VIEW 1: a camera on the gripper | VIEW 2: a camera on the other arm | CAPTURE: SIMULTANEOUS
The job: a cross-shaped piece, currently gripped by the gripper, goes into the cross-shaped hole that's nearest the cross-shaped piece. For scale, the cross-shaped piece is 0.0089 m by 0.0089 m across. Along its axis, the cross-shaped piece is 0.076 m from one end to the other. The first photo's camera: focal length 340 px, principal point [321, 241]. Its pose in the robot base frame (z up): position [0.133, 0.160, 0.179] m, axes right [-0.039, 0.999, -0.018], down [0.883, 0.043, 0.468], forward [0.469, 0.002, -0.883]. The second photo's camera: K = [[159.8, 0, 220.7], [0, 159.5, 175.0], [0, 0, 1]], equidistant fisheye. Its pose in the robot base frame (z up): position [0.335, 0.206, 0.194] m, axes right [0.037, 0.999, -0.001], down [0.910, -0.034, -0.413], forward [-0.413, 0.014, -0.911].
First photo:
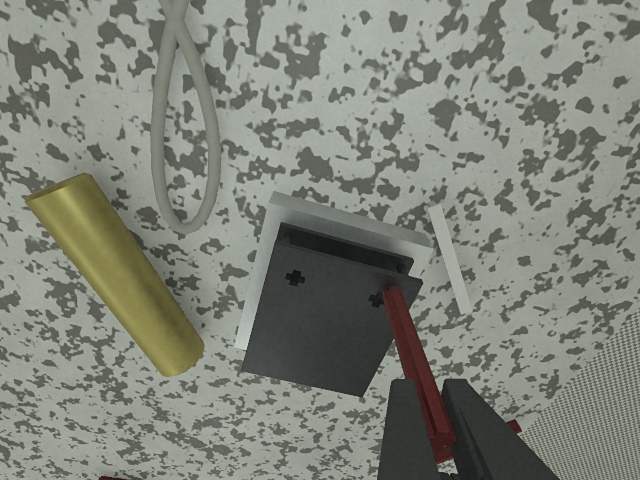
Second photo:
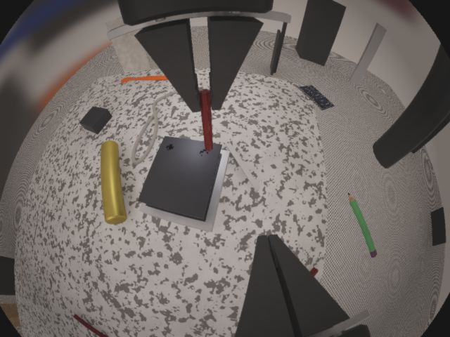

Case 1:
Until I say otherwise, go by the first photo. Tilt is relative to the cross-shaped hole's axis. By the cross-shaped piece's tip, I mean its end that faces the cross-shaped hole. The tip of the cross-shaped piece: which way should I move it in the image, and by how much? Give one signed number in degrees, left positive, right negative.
-2°

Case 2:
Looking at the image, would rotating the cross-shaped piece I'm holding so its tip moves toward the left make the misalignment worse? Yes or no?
Yes

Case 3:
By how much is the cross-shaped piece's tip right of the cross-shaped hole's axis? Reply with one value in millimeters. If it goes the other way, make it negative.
7.1

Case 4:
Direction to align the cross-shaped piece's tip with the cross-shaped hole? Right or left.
left

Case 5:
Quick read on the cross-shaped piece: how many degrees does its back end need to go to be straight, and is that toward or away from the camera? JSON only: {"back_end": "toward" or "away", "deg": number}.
{"back_end": "away", "deg": 2}

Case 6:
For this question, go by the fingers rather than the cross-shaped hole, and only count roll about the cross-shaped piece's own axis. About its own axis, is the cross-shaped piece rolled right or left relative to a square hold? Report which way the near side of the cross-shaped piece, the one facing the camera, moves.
right

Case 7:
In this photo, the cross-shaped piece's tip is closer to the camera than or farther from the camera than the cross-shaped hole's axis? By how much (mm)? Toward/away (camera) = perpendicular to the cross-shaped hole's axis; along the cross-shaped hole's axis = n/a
3.0 mm closer

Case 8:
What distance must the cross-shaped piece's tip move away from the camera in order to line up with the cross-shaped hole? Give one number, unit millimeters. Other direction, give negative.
3.0
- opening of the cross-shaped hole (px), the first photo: [378, 299]
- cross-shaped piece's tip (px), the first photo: [391, 293]
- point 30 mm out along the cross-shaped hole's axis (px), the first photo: [387, 344]
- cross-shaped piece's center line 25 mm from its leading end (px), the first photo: [402, 326]
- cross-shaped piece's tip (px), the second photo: [209, 148]
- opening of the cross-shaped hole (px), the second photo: [204, 152]
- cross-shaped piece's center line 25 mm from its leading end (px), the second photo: [207, 133]
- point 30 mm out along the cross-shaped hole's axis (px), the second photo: [201, 136]
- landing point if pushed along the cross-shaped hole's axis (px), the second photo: [209, 148]
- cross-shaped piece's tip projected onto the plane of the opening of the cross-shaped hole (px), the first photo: [391, 292]

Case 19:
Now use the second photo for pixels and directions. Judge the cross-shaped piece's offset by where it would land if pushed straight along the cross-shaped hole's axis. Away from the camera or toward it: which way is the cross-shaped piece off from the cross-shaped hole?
away

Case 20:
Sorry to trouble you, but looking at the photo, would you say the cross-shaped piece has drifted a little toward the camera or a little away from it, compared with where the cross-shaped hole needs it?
away

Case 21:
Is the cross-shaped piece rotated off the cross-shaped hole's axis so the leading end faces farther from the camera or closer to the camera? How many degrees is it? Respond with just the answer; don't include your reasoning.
3 deg closer
